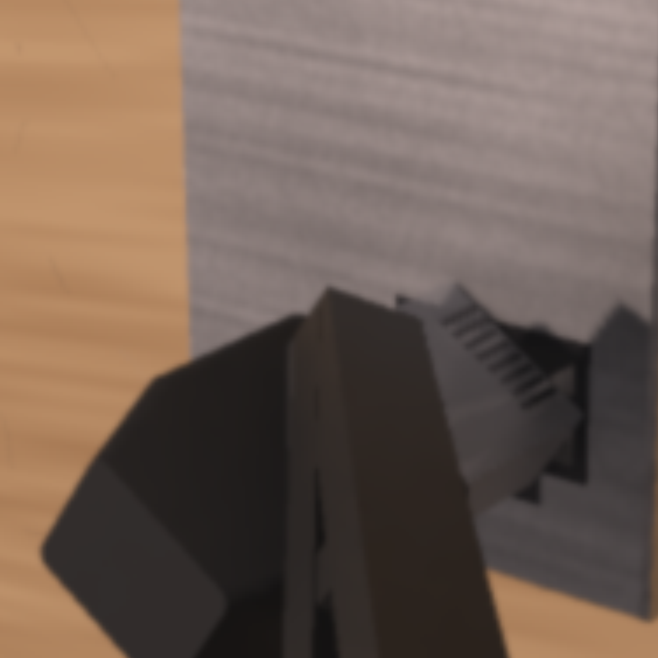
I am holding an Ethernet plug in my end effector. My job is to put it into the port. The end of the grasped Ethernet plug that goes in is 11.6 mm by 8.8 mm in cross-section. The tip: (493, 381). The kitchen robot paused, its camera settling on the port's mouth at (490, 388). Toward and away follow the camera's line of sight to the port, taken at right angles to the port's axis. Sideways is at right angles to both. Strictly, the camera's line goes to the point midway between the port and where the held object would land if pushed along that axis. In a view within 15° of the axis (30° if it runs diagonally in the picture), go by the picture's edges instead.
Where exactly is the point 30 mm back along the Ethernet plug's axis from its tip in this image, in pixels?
(170, 556)

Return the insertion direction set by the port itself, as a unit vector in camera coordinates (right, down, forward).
[0.63, -0.29, 0.72]

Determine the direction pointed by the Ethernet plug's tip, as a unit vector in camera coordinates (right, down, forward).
[0.63, -0.29, 0.72]

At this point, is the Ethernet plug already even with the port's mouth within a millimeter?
yes

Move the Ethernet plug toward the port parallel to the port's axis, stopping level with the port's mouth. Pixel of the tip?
(495, 380)

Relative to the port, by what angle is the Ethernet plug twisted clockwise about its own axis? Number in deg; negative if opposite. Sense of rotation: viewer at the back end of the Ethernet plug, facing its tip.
33.4

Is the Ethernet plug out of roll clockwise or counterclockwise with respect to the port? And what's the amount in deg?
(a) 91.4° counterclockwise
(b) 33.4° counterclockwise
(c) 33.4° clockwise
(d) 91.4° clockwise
c

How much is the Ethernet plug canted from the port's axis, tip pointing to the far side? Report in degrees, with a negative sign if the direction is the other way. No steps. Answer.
0.0

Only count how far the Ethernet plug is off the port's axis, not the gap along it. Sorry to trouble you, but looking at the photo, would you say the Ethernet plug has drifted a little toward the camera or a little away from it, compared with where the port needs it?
toward

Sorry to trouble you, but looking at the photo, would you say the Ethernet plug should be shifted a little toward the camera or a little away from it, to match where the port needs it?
away

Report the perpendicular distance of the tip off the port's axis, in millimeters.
0.7 mm
